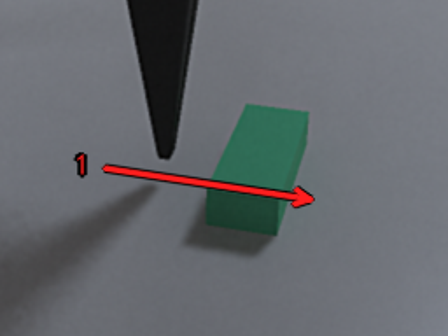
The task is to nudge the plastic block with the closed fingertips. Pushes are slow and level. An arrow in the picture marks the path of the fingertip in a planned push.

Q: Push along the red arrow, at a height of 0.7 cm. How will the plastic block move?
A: It slides, and turns counterclockwise by about 50° (seen from above).
